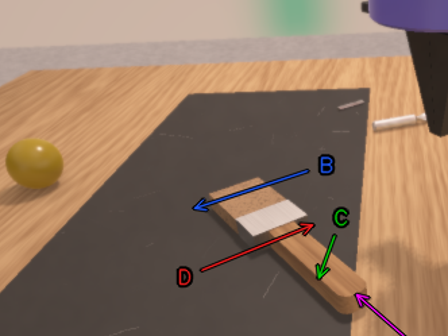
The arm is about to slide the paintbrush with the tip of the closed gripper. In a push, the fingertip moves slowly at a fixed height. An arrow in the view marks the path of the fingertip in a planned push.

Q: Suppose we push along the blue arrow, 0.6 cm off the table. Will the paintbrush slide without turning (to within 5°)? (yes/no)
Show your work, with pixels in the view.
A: The push goes from (307, 170) to (194, 208).
In the view, it goes mostly left.
The center of mass is at (278, 230).
The push's line passes above the center of mass.
Pushing left, above the center of mass, turns it counterclockwise.
Answer: no
